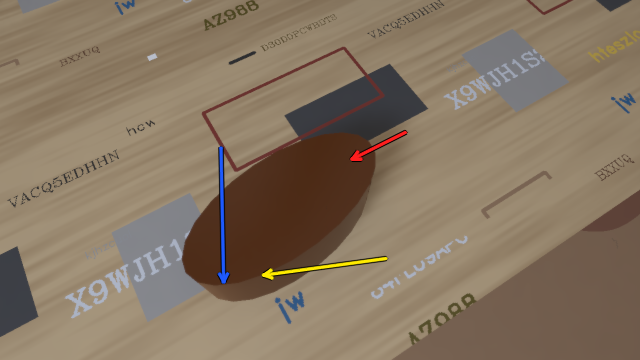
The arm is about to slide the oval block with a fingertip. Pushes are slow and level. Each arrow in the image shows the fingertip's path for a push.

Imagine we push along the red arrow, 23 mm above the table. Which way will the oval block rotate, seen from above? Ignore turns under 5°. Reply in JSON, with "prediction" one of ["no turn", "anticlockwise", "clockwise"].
{"prediction": "no turn"}
